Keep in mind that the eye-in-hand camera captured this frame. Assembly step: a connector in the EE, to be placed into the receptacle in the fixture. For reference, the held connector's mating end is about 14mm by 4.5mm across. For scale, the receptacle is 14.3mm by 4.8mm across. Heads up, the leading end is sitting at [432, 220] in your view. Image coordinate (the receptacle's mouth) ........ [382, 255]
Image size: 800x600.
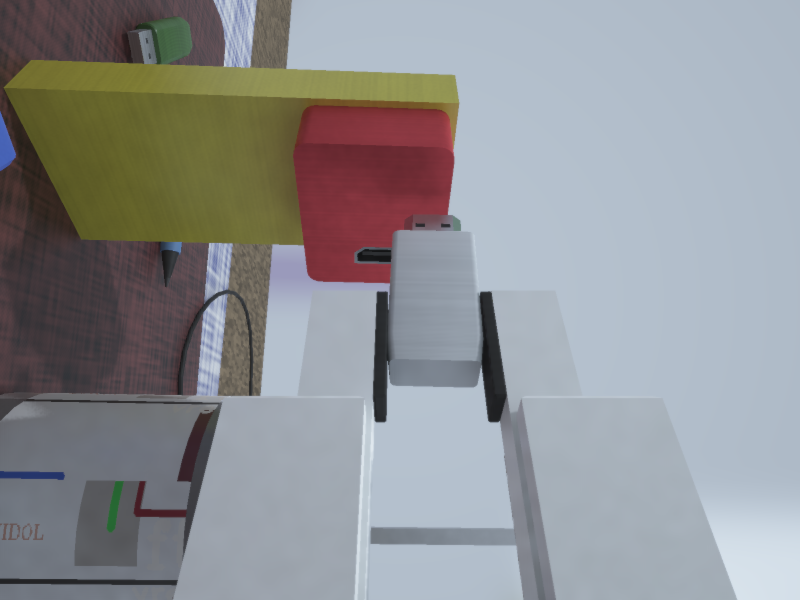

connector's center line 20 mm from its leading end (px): [433, 279]
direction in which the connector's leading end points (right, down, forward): [0.03, -0.75, 0.66]
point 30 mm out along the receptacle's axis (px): [379, 337]
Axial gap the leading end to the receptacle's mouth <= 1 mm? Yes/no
no
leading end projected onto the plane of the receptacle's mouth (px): [431, 200]
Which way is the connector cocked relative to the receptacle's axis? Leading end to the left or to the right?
right
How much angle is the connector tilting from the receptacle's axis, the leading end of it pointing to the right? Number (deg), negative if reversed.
2
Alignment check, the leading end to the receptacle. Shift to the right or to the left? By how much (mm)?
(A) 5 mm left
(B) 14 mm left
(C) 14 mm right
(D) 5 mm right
B
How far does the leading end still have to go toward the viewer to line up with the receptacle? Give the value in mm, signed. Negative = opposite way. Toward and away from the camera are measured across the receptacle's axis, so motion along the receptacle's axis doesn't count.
-19
